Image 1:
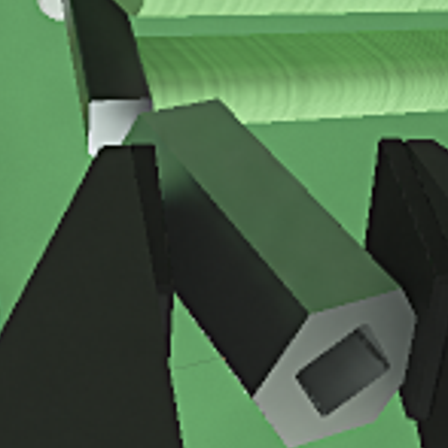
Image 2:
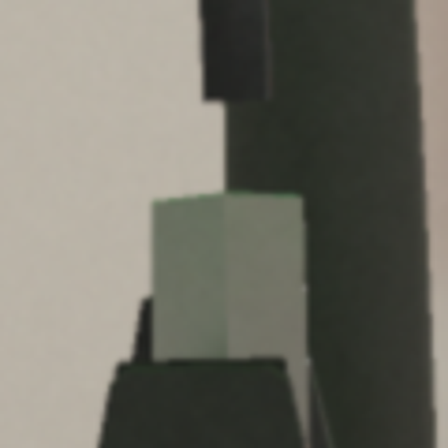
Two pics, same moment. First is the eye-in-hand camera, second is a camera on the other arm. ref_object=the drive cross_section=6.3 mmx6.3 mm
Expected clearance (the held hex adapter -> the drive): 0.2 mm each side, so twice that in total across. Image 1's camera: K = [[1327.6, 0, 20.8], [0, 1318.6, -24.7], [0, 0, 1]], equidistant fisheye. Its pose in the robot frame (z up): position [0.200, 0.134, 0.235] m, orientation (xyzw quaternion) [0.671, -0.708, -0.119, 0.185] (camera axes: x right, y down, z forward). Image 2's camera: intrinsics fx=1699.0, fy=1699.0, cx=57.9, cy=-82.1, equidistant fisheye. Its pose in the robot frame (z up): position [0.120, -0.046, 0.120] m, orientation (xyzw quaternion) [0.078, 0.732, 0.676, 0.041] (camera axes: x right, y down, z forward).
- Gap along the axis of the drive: 9.4 mm

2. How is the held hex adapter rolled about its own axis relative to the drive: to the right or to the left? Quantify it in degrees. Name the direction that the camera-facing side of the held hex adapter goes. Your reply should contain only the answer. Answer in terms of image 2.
Left, 29°

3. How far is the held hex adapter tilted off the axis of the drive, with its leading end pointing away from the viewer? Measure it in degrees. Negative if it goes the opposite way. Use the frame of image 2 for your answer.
16
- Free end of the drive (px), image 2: (237, 99)
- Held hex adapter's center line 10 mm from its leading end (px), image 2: (230, 311)
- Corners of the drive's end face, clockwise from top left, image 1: (89, 101), (153, 98), (151, 152), (88, 155)
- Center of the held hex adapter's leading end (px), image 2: (228, 203)

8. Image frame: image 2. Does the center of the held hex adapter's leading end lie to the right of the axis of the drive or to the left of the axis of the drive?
Left

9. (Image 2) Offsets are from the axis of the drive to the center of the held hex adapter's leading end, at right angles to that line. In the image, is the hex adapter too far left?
Yes
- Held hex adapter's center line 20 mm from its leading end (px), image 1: (275, 288)
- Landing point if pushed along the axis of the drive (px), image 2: (224, 103)
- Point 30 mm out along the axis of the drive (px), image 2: (247, 407)

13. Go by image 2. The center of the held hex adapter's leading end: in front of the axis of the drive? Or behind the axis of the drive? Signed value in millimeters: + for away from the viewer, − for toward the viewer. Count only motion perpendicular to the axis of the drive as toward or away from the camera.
-3.8

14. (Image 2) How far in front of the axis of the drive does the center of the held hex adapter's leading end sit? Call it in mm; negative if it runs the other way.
3.8
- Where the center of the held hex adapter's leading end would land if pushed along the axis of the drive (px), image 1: (159, 117)
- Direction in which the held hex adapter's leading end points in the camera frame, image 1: [-0.33, -0.39, 0.86]
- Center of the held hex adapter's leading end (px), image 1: (174, 167)
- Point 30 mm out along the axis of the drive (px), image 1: (163, 316)
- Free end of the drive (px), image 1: (120, 127)
